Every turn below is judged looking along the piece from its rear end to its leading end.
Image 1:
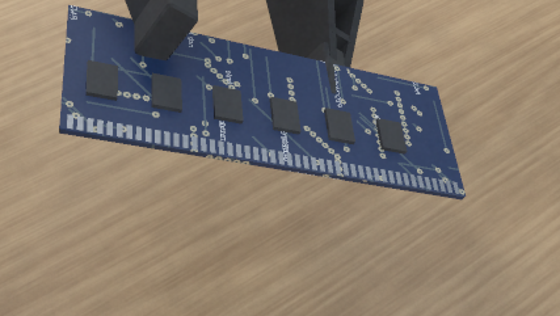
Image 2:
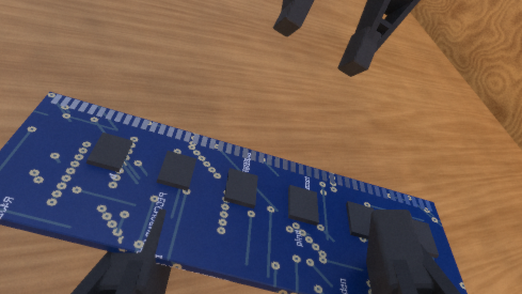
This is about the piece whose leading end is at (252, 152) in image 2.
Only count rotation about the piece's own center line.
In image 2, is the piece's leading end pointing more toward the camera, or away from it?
Away
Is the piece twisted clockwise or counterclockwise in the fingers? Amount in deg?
Clockwise, 18°
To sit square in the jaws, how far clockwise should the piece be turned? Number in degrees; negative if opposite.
-18
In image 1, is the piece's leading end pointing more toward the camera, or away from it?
Toward
